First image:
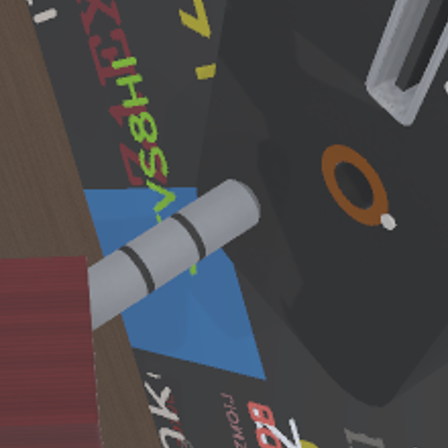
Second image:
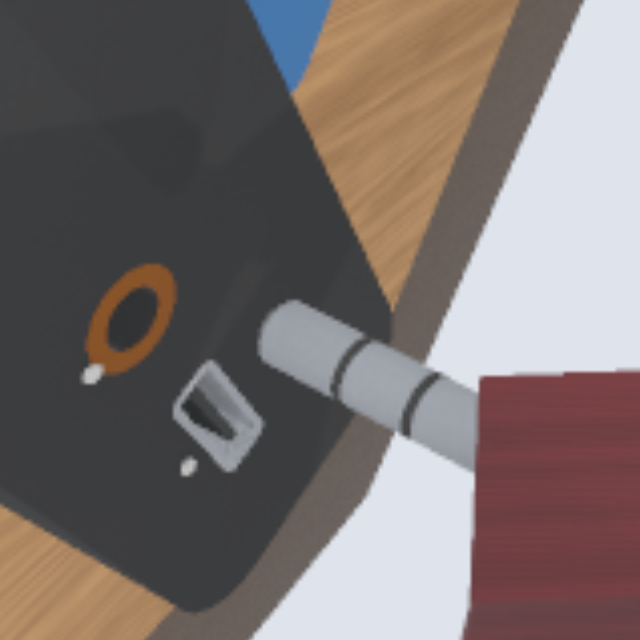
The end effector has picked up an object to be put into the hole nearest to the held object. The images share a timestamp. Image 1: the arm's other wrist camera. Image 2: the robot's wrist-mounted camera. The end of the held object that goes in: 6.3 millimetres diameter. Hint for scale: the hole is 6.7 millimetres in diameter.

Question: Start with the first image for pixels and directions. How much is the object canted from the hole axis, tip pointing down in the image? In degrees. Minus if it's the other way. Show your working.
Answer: Tip at [247, 198]
20 mm back along its center line: [114, 284]
If it were straight, that would be at [111, 277]
The difference has a component of 6.8 px down in the image
At about 8.63 px/mm, that's 6.8 / 8.63 = 0.8 mm
Its back end leans asin(0.8 / 20) = 2° that way, so its tip points up in the image
Answer: -2
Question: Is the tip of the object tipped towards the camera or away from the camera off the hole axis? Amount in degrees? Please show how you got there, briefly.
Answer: If it were straight, the object would be seen about 65° from end-on
It's seen about 66° from end-on
Its back end leans 66 - 65 = 1° away from the camera, so its tip points towards the camera
Answer: 1° towards
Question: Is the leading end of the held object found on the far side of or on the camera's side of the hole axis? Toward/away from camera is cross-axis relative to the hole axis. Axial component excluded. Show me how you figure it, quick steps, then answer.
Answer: The first image: tip at [247, 198], hole at [353, 185]
The second image: tip at [274, 327], hole at [132, 319]
Let g be the gap along the axis, d the offset away from the first image's camera, and s the offset downward in the first image
s ≈ -5.2 mm
In the first image it looks 11.1 mm out along the axis: 0.86 g + 0.51 d + 0.01 s = 11.1
In the second image it looks 11.1 mm out along the axis: 0.84 g - 0.45 d - 0.31 s = 11.1
Solving: g = 12.1 mm, d = 1.5 mm
Answer: Far side
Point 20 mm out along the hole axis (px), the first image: [222, 264]
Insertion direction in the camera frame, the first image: [0.85, -0.47, 0.24]
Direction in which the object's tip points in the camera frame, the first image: [0.83, -0.50, 0.23]
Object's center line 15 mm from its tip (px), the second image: [408, 397]
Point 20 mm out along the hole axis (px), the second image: [310, 409]
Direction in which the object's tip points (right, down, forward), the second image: [-0.86, -0.40, 0.30]
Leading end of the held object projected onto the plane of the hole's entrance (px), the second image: [170, 275]
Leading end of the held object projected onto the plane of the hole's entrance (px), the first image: [325, 152]
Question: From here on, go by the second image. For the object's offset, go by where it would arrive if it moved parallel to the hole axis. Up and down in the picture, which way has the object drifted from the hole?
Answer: Up
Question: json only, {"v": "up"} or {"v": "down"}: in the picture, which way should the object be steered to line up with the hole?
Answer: {"v": "down"}
